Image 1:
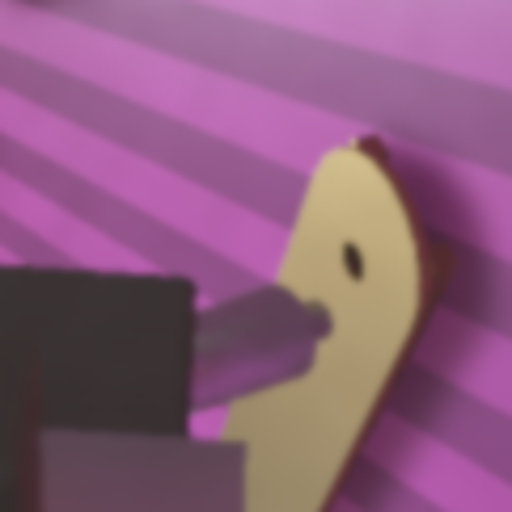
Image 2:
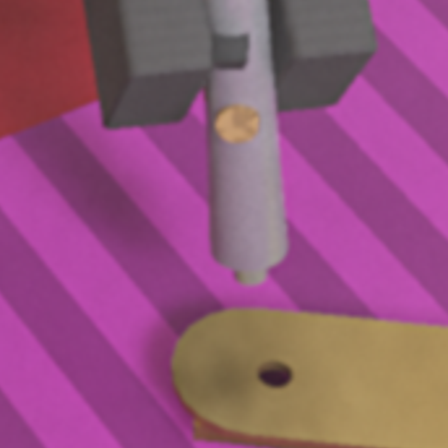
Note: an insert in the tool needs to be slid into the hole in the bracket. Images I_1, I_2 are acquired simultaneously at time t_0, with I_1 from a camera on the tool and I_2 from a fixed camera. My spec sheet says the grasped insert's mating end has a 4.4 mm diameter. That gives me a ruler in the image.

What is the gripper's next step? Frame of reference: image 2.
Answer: Swing the insert's back end 8° right and 7° to the near side, pivoting on its tip. Shift the insert 4.8 mm right and 7.7 mm to the near side. Then slide it straight in.
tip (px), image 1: (319, 318)
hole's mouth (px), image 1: (353, 261)
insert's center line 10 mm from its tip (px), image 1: (241, 346)
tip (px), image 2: (250, 275)
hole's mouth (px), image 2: (275, 374)
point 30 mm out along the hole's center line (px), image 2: (297, 211)
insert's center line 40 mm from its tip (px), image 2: (234, 17)
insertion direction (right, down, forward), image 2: [0.02, 0.71, 0.70]
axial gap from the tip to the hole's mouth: 9.5 mm
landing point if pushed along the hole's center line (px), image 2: (243, 324)
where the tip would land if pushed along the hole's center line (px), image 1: (399, 295)
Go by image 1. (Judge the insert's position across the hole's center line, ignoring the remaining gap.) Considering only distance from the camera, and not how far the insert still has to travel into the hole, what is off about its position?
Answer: It is too close to the camera
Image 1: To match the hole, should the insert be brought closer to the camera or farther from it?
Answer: Farther
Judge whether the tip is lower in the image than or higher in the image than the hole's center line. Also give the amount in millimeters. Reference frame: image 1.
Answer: lower, 4.8 mm
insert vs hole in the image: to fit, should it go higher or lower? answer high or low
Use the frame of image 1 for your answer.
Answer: high
